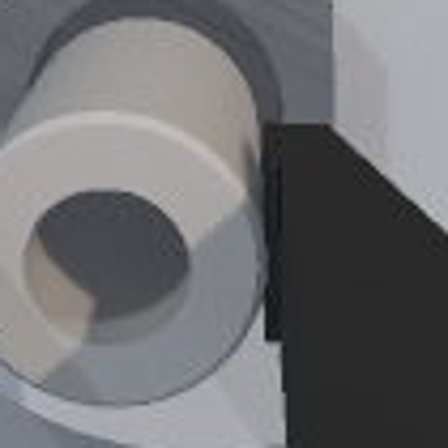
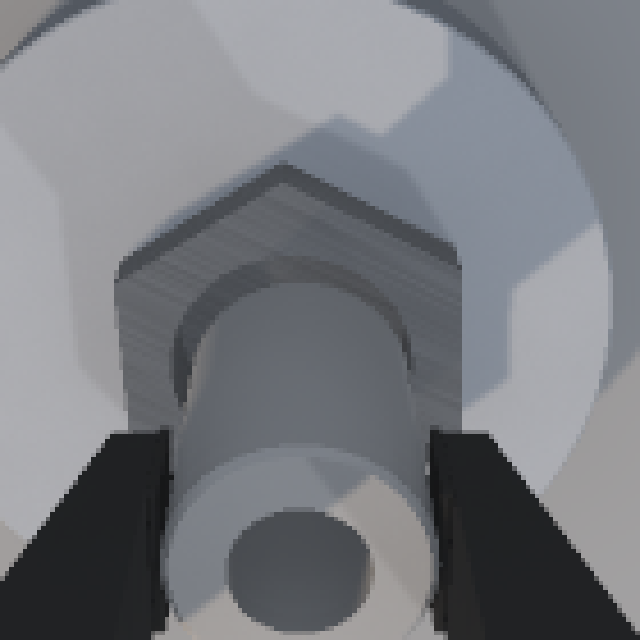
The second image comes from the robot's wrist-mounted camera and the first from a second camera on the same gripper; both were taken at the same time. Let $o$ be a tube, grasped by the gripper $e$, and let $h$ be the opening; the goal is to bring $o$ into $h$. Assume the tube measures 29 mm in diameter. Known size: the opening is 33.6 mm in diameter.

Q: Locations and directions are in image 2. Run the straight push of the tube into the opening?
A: Not yet. Swing the tube's rear end 3° further from the camera, pivoting on its tip. Then push it straight in.
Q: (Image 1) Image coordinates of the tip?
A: [141, 132]
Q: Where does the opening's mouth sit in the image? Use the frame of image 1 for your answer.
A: [153, 112]
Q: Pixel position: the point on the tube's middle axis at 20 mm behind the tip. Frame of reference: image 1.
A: [129, 180]
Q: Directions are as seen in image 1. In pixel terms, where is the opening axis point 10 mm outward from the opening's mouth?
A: [148, 129]
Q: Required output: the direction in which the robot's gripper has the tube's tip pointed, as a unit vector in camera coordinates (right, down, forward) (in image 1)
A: [0.00, -0.34, 0.94]
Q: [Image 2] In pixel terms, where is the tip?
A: [299, 384]
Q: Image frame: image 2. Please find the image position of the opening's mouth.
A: [291, 368]
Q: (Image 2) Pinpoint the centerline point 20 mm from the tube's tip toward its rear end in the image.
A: [299, 453]
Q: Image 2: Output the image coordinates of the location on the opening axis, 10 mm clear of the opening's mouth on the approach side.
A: [291, 403]
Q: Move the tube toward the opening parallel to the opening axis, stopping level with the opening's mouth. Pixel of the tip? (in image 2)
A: [299, 361]
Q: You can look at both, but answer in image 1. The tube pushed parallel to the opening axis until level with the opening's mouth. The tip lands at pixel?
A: [145, 121]
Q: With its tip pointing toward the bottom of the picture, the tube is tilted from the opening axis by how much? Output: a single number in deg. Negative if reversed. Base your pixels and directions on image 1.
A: -3
